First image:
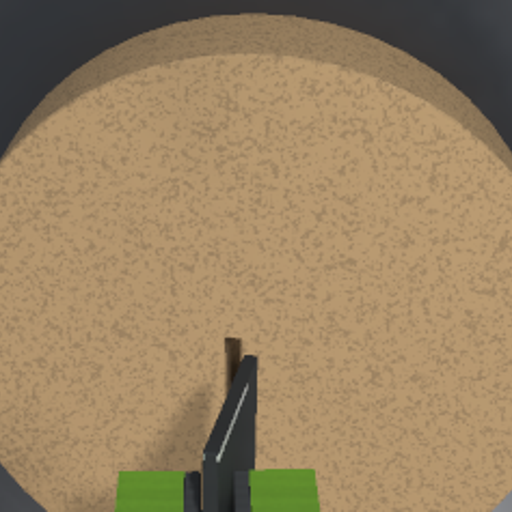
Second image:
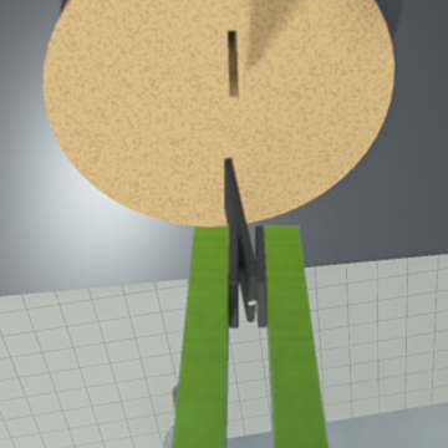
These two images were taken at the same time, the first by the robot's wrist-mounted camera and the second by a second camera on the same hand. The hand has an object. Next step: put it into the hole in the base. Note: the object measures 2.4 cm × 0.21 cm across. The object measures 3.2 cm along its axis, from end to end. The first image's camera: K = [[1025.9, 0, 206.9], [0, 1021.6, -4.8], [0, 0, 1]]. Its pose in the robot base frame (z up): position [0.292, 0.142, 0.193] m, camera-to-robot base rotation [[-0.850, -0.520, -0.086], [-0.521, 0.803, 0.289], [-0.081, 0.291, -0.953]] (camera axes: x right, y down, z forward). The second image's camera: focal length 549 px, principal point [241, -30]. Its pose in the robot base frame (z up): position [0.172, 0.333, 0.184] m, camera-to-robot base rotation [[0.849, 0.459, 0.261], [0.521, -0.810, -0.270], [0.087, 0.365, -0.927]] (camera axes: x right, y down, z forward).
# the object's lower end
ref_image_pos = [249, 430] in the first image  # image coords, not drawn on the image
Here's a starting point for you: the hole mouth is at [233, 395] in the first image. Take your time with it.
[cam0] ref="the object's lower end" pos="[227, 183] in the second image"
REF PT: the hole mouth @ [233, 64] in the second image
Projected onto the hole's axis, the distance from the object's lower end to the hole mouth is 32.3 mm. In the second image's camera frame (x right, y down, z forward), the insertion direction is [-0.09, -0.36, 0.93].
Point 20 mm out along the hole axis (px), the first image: [227, 471]
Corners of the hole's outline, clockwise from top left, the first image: [224, 339], [240, 339], [242, 449], [227, 448]
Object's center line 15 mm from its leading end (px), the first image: [232, 478]
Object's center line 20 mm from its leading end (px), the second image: [242, 251]
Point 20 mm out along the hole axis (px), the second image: [238, 100]
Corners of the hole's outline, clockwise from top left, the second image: [227, 31], [236, 30], [238, 96], [229, 97]
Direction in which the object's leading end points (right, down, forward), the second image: [-0.21, -0.58, 0.79]
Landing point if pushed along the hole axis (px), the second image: [221, 114]
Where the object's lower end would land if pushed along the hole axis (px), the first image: [256, 309]

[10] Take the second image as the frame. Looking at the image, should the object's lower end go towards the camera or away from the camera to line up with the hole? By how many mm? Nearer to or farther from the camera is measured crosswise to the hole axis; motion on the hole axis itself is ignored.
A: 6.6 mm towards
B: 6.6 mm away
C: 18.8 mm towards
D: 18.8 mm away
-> C

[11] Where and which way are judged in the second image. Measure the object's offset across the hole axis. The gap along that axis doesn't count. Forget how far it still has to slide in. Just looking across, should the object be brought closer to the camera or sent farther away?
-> closer

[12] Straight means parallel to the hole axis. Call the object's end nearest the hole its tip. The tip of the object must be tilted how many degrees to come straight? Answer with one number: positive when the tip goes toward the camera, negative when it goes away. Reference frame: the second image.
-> -15°

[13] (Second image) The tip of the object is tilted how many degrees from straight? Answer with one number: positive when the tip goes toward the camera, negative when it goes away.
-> +15°

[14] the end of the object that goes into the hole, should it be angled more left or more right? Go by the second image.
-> right

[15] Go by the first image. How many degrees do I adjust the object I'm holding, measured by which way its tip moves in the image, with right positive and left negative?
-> -8°

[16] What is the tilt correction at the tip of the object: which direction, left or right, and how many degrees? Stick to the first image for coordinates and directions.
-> Left, 8°

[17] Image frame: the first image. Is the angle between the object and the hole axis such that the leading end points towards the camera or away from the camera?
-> Away

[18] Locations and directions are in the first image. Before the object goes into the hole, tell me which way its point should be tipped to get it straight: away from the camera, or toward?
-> Toward

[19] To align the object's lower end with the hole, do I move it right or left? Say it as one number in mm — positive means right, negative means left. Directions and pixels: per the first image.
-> -3.1

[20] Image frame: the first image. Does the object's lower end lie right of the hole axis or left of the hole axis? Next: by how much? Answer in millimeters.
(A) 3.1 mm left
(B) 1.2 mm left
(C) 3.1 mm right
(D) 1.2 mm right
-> C
